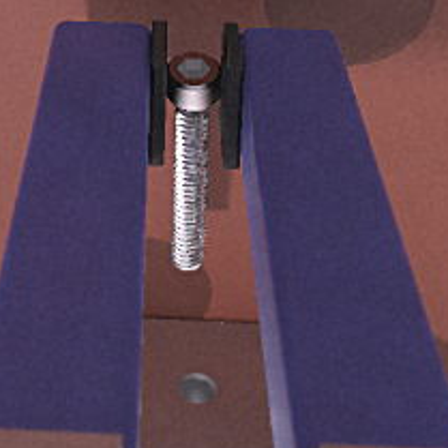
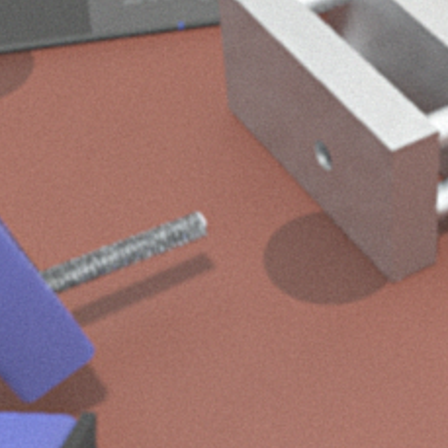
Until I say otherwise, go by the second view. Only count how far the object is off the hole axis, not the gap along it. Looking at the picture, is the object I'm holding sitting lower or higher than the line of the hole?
lower

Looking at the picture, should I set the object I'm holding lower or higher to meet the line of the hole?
higher

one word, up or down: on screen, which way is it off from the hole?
down

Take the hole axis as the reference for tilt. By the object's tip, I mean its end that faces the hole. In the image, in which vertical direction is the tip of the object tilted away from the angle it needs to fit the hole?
Down

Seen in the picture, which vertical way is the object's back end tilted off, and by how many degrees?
Up, 2°

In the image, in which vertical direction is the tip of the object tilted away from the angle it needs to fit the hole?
Down

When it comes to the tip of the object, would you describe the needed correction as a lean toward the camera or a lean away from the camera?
Toward

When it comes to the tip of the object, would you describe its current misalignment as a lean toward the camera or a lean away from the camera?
Away

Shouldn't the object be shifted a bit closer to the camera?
No

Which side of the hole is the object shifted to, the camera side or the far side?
The camera side, 1.0 mm.
